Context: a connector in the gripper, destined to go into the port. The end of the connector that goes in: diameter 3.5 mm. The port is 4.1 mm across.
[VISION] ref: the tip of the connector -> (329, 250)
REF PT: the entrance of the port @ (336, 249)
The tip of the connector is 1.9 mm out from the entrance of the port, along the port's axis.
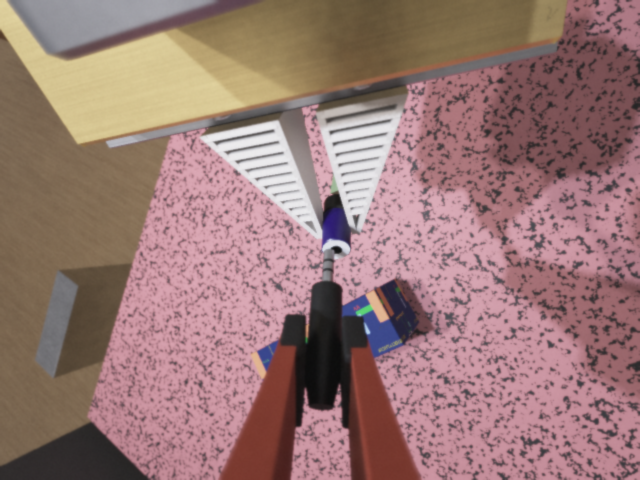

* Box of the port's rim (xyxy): [329, 245, 342, 253]
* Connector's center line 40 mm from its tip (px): (322, 380)
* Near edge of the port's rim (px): (336, 245)
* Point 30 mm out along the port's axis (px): (334, 333)
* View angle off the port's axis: 48°
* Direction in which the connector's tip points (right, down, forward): [0.06, -0.78, 0.62]
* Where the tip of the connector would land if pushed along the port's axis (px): (329, 246)
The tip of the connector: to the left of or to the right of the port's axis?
Left
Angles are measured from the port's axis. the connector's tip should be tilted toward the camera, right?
no
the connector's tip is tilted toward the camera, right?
yes
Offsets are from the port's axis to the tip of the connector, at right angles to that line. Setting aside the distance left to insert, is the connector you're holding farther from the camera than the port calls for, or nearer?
Nearer
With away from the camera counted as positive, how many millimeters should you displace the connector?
2 mm
